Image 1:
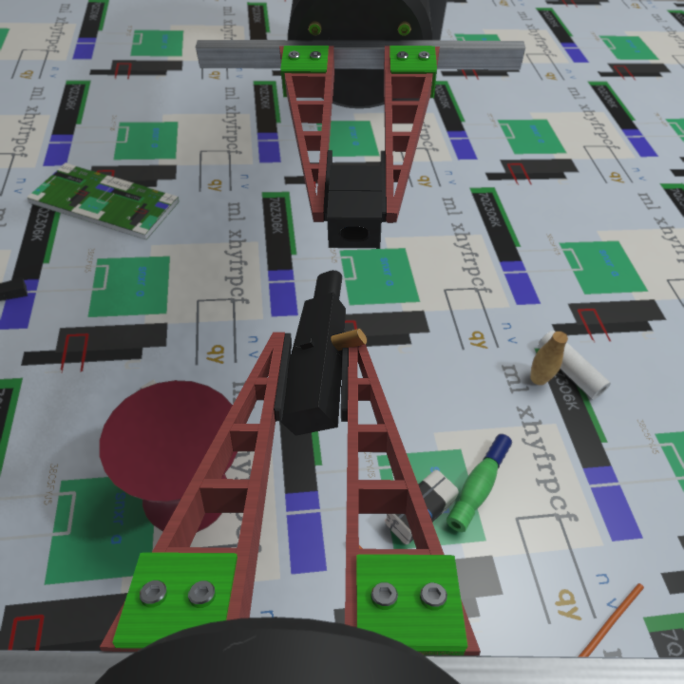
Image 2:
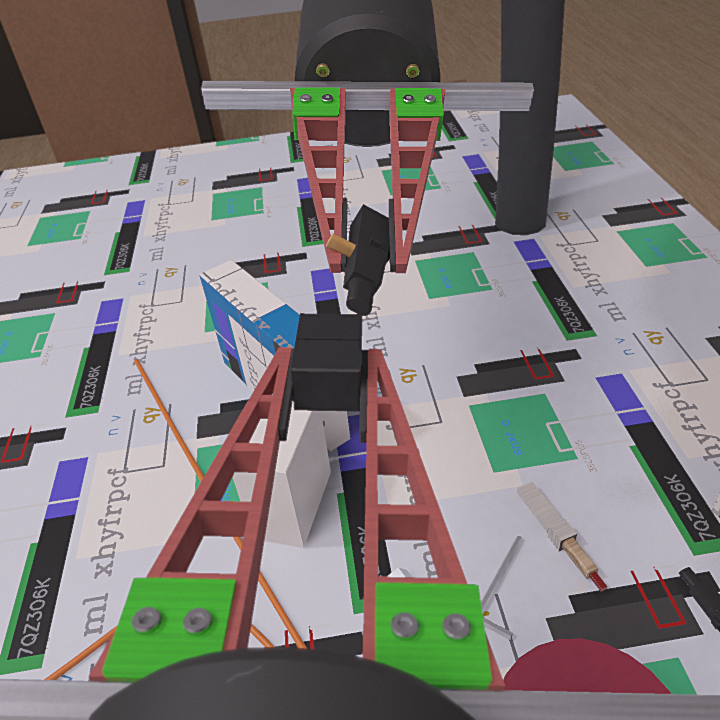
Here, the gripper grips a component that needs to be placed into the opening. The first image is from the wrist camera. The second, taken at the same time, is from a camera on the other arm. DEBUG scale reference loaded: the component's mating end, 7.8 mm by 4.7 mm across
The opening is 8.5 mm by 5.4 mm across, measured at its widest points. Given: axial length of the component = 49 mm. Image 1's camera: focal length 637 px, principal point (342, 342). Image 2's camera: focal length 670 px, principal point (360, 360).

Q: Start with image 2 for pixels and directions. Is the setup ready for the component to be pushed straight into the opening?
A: Not yet. Swing the component's tail end 3.9° left and 3.4° away from the camera, pivoting on its tip. Turn it 28.2° clockwise, as seen from its tail end. Shift the component 7 mm left and 1 mm toward the camera. Then guide it straight in.
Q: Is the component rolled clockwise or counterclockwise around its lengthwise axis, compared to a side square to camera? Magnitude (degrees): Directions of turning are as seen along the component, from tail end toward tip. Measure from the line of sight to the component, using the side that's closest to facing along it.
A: 20.8° counterclockwise
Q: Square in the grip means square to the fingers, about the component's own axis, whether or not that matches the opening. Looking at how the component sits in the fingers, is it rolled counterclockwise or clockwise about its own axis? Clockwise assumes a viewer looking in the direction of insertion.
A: Counterclockwise
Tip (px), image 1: (329, 276)
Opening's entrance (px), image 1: (354, 234)
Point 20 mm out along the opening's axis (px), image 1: (352, 285)
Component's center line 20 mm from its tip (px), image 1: (321, 330)
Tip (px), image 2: (358, 307)
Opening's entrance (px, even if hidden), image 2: (331, 333)
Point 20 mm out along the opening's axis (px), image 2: (335, 293)
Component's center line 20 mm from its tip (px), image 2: (364, 269)
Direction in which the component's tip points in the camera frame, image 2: [-0.09, 0.64, -0.76]
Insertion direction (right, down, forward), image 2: [-0.02, 0.60, -0.80]
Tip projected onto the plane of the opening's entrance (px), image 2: (357, 339)
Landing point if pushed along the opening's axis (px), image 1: (331, 238)
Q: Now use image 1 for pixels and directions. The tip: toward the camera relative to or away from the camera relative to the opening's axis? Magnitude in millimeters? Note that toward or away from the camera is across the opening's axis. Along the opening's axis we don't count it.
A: 2 mm away
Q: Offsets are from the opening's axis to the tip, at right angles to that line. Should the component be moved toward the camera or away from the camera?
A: toward the camera
